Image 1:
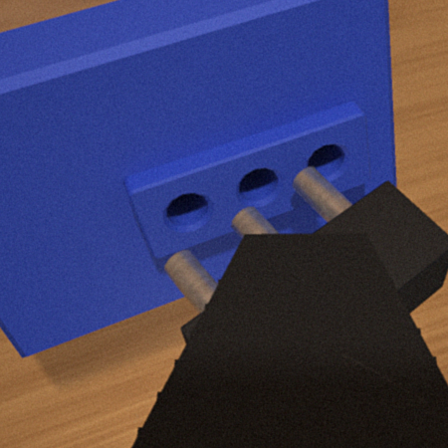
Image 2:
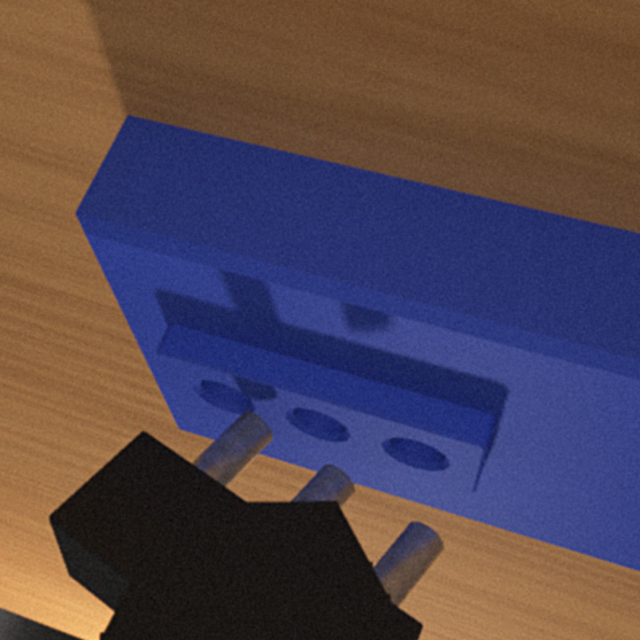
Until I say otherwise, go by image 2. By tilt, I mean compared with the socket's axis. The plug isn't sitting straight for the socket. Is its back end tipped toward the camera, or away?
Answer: Toward
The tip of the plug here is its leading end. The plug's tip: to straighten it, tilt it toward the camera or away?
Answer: Toward, by 11°.
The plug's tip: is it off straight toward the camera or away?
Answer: Away, by 11°.
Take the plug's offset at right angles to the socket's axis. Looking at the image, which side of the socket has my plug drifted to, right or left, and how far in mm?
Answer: Right, 4.5 mm
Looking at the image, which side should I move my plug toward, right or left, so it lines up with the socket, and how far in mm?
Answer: Left, 4.5 mm
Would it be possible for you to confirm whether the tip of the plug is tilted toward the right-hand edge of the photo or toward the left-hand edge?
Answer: It is tilted toward the right-hand edge.
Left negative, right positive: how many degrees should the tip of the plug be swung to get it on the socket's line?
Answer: -19°
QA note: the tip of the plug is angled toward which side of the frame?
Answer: Right
